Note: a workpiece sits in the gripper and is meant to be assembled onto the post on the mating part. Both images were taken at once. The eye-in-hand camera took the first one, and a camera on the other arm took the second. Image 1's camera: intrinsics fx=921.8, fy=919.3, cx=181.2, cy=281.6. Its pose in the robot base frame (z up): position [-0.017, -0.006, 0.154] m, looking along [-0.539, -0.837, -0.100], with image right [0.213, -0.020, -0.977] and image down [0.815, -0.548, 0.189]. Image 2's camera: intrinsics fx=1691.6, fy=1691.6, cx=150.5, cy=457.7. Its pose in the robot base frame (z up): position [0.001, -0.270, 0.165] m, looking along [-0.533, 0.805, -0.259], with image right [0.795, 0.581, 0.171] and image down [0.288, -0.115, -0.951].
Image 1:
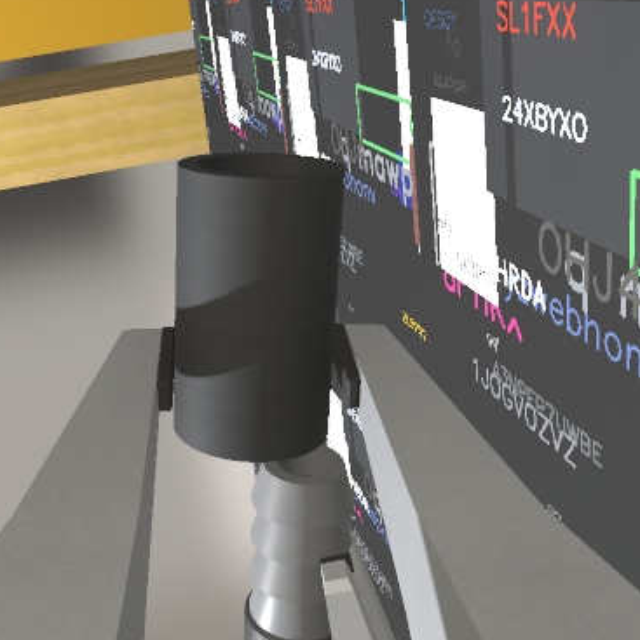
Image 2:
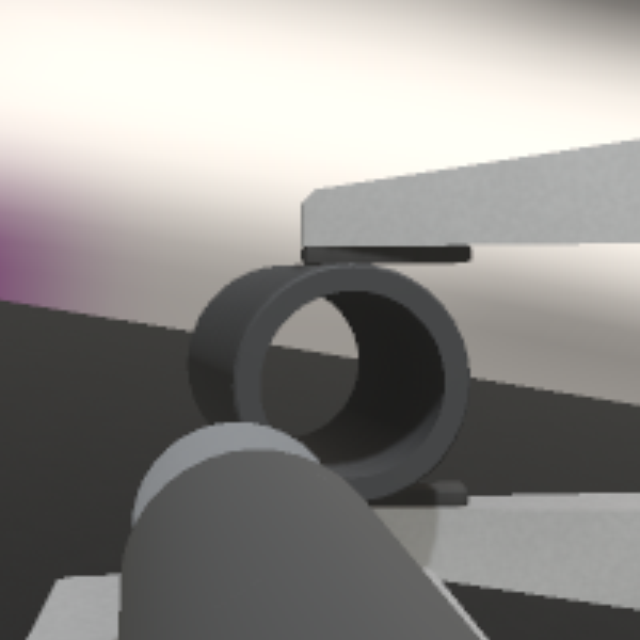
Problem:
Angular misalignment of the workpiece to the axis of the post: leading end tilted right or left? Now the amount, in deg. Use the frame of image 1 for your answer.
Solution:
left, 1°
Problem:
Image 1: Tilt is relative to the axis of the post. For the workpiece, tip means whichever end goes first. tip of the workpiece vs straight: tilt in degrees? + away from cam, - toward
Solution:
-5°
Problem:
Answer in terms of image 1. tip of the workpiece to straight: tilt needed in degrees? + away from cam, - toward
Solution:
+5°
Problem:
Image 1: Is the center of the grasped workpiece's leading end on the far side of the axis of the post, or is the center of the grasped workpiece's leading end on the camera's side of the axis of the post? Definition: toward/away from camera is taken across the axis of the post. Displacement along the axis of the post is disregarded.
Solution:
camera's side
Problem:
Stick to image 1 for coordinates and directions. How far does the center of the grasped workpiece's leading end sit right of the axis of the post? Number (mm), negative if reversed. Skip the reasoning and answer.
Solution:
-8.4
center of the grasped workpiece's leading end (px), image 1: (250, 427)
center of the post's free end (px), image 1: (303, 462)
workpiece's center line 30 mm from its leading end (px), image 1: (258, 228)
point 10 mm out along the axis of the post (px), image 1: (305, 408)
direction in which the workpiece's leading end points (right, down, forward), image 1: [-0.02, 0.96, 0.28]
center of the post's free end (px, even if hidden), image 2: (231, 511)
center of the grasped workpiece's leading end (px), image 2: (353, 384)
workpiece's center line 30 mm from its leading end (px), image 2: (297, 367)
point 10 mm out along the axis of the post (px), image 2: (225, 493)
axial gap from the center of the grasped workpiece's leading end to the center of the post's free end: 13.4 mm
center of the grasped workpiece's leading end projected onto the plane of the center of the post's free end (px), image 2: (373, 399)
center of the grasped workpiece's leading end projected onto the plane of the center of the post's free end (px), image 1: (249, 504)
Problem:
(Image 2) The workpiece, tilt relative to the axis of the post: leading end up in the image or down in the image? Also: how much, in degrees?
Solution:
up, 2°
